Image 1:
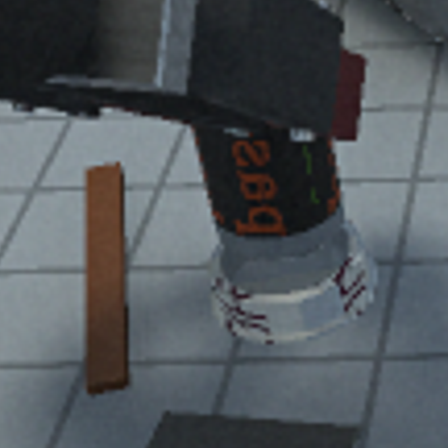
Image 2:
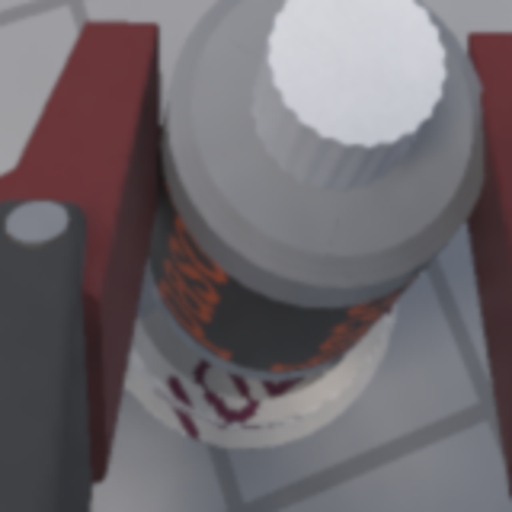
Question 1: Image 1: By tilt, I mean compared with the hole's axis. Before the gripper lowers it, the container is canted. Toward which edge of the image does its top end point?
Right

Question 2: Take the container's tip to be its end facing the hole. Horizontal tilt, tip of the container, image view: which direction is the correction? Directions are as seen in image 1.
Right

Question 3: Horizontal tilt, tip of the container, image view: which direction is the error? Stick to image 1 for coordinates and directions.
Left

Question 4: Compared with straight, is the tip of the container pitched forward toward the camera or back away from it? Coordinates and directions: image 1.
The tip is pitched forward toward the camera.

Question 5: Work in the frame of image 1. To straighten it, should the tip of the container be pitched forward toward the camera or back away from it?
The tip should be pitched back away from the camera.

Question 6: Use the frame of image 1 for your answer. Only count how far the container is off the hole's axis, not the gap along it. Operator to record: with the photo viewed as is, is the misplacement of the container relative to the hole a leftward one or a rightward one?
Rightward

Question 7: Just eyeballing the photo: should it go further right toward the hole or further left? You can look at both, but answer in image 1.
It should go further left.

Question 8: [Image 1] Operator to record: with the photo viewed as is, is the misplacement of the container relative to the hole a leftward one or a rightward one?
Rightward
